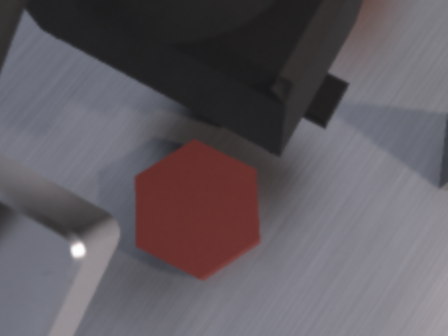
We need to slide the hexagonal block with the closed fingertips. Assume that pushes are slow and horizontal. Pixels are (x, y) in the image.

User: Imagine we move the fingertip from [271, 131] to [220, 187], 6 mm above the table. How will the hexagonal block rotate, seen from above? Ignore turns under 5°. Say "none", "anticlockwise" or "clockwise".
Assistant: none
